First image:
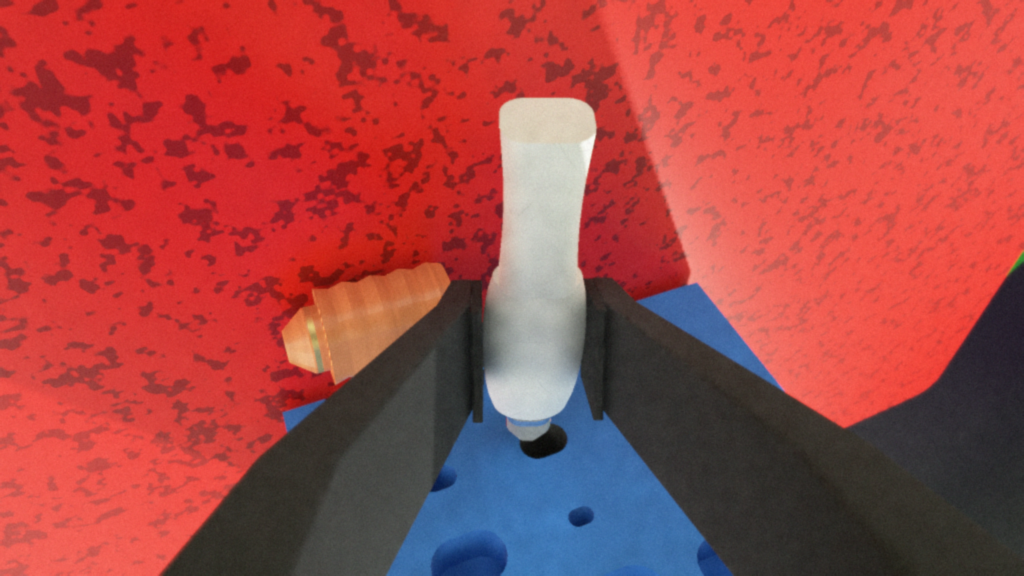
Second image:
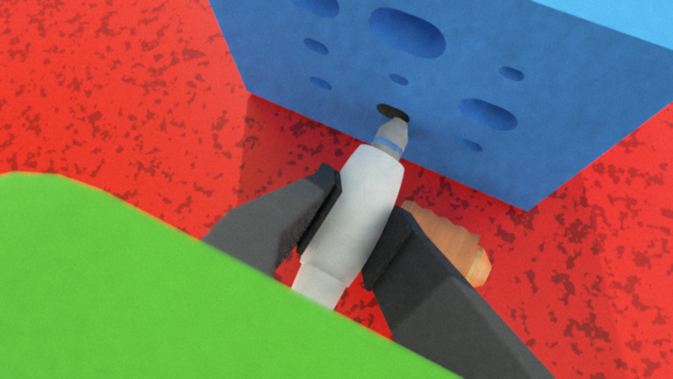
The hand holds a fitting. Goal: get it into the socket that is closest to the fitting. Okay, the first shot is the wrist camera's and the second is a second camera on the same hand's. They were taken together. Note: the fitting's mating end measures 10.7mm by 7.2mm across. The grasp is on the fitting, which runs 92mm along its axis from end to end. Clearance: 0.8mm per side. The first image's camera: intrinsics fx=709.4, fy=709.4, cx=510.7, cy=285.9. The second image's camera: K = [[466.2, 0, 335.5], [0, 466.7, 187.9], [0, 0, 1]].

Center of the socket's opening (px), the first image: (543, 440)
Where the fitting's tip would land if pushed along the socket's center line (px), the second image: (400, 121)
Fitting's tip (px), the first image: (527, 434)
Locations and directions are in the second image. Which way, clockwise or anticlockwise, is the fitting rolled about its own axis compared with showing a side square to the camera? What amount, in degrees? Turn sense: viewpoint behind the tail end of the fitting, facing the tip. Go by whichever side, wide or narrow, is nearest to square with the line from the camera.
Clockwise, 14°
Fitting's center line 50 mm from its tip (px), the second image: (335, 252)
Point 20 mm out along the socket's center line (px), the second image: (368, 163)
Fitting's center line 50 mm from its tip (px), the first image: (535, 302)
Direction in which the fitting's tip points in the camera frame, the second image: [0.44, -0.85, 0.28]
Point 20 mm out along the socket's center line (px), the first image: (547, 394)
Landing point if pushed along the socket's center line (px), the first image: (527, 434)
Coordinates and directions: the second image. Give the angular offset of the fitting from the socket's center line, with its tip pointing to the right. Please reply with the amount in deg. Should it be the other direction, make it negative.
0
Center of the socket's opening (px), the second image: (393, 113)
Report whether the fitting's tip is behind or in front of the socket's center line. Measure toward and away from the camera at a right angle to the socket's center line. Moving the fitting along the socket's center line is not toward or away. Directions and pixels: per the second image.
Behind
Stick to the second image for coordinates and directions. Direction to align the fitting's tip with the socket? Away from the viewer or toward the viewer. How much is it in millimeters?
Toward, 2.7 mm
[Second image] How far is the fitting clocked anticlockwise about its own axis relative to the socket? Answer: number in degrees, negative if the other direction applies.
-21
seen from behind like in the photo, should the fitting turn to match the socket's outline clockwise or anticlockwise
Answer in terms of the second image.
anticlockwise
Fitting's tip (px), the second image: (400, 121)
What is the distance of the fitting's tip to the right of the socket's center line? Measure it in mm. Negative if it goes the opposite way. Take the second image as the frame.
3.4
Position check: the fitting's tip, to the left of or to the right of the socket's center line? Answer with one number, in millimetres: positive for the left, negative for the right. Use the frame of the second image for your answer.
-3.4
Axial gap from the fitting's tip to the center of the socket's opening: 0.2 mm
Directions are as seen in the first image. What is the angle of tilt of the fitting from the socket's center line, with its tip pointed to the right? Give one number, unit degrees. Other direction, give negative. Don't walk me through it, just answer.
-1
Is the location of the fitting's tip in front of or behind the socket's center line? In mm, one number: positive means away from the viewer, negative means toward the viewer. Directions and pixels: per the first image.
1.4
